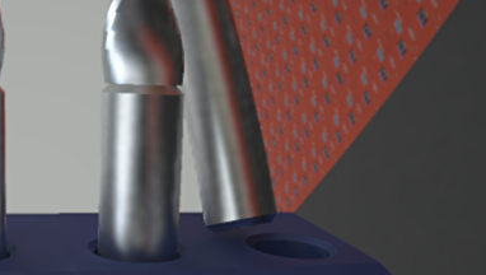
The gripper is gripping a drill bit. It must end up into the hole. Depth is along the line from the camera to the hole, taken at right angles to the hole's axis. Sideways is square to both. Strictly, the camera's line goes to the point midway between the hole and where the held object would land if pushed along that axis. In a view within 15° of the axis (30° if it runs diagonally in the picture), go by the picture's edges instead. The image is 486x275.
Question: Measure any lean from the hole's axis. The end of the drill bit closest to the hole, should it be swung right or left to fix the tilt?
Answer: It should be swung left.

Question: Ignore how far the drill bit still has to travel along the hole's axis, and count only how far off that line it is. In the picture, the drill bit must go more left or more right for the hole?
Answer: More right

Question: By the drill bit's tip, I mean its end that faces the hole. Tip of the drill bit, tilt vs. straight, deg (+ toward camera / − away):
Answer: 15°
